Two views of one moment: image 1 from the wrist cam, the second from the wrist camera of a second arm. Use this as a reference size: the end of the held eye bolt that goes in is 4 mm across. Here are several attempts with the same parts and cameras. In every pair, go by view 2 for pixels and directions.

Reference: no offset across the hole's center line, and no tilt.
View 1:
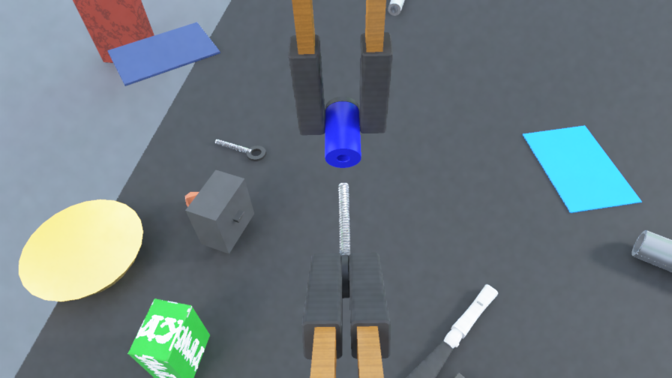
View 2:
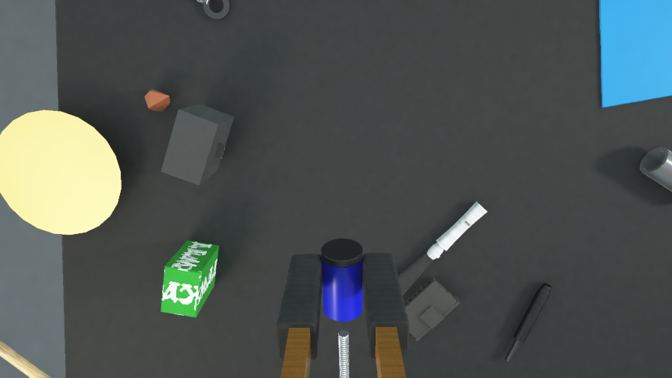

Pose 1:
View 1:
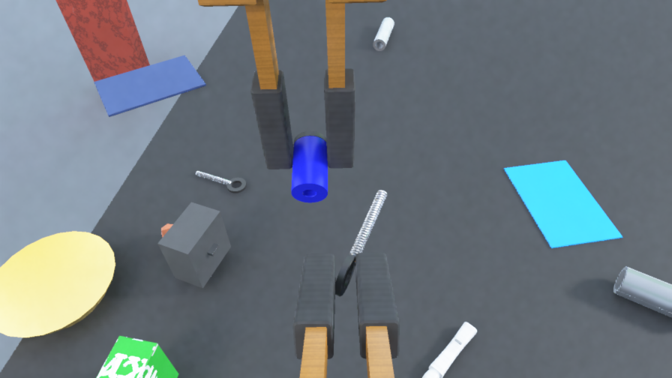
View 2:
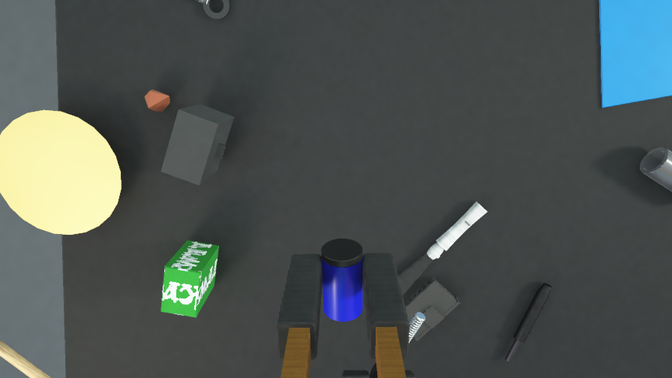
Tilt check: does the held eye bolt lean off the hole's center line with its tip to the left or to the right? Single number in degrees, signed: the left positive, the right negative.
-24
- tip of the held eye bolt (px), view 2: (420, 315)
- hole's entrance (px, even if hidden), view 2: (343, 308)

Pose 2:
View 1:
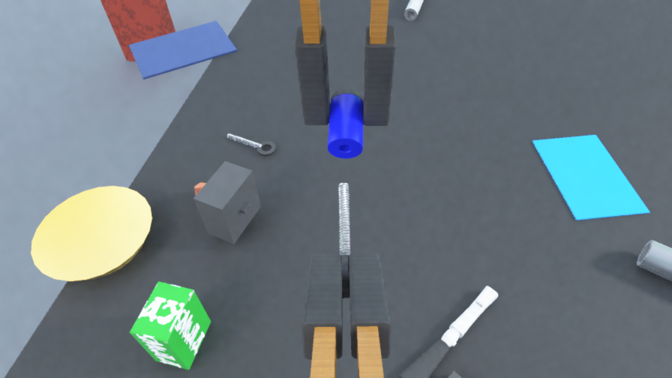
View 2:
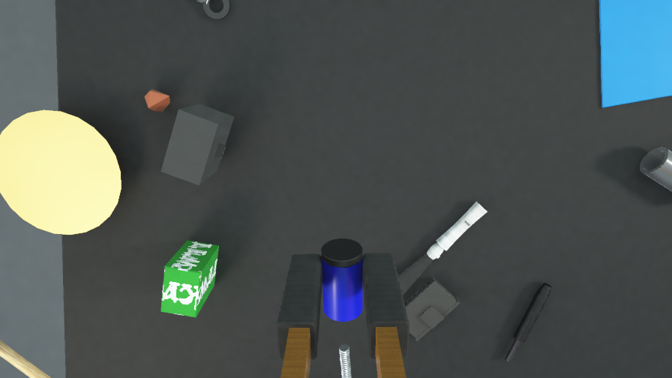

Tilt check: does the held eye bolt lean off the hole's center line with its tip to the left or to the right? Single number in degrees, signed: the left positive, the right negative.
3

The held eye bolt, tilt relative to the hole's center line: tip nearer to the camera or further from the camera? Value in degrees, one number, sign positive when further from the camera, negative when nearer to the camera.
-1
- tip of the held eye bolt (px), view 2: (344, 347)
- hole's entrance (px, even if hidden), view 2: (343, 308)

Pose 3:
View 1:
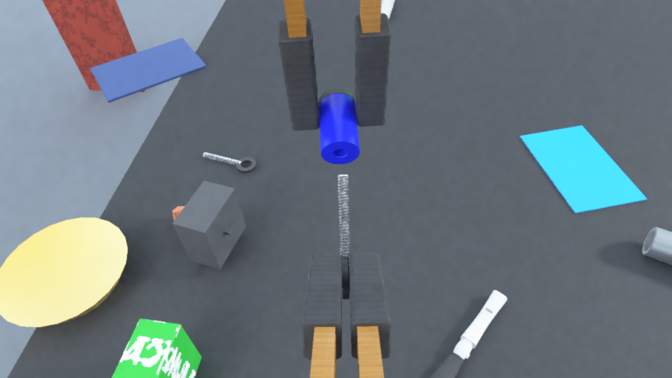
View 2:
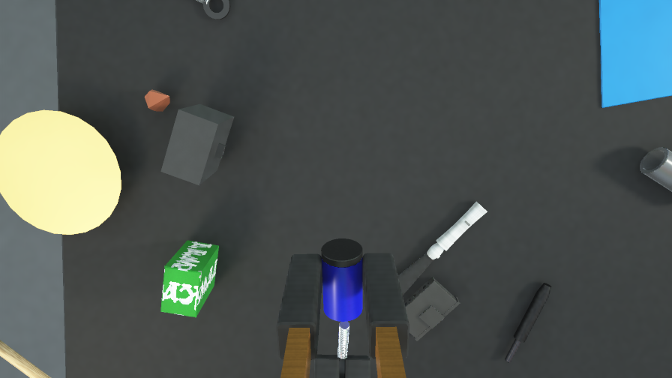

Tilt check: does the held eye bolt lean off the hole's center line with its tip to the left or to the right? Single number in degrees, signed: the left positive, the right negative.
-2

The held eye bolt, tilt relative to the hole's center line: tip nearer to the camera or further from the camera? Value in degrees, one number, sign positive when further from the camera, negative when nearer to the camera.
-23
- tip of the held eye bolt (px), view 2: (344, 324)
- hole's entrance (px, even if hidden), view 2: (343, 308)
